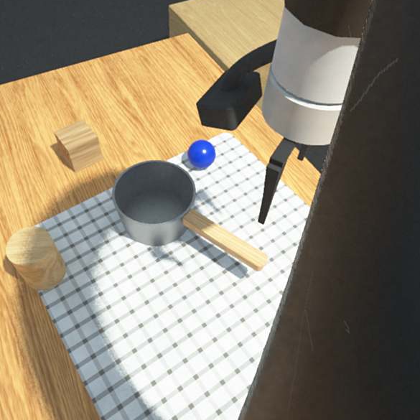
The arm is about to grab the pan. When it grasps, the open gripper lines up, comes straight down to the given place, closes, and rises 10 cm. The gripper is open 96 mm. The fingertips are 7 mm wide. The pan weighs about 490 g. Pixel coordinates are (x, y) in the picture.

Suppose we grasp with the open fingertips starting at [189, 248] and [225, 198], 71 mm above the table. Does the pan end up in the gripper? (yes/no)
no
